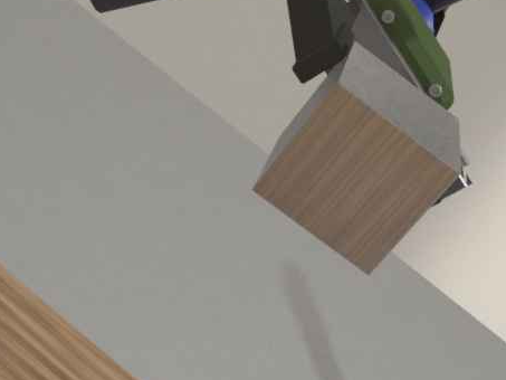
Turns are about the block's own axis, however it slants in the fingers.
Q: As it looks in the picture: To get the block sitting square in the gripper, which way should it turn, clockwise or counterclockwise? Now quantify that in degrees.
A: Clockwise, 20°
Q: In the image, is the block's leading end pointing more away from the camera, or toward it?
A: Toward
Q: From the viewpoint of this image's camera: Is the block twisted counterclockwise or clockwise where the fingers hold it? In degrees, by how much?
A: Counterclockwise, 20°
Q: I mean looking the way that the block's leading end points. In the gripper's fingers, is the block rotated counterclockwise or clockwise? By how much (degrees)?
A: Clockwise, 20°
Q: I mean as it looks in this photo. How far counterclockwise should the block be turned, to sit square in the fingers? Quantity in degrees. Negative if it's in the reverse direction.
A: -20
